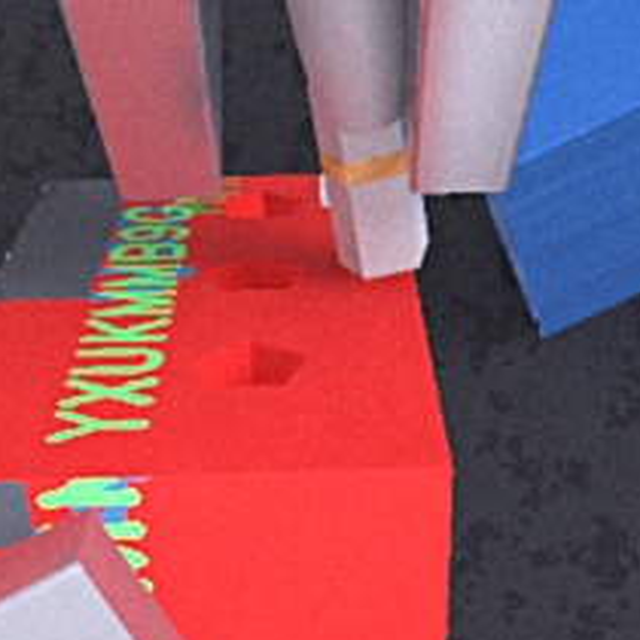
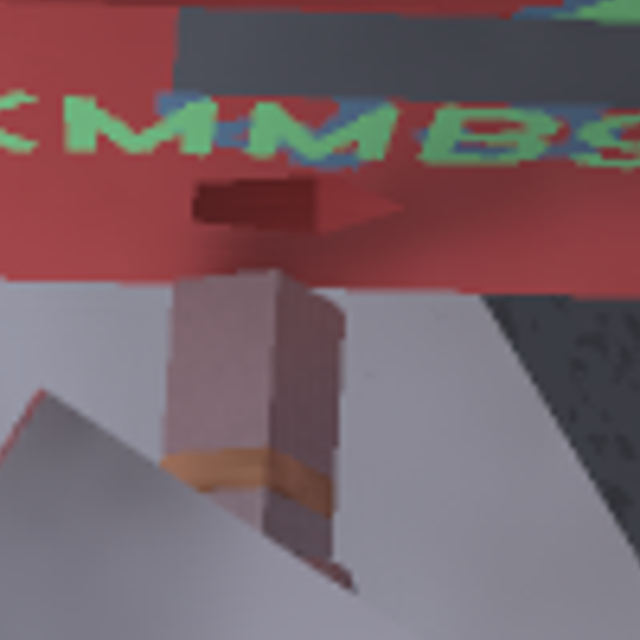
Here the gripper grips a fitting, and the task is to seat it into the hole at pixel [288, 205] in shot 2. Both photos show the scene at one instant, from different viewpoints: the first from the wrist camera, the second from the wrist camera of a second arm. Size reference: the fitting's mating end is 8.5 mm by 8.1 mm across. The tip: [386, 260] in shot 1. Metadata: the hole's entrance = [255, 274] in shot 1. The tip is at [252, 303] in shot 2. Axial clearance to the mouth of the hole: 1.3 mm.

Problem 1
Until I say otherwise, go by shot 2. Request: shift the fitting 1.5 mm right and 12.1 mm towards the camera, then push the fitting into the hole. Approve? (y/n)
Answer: No. Swing the fitting's tail end 2° right and 9° away from the camera, pivoting on its tip. Roll it 6° clockwise, as seen from its tail end. Then make that move, and push it straight in.
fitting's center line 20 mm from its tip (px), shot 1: [349, 24]
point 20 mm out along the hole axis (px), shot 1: [241, 36]
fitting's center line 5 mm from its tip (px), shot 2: [246, 406]
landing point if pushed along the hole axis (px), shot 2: [252, 274]
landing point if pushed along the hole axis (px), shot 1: [386, 274]
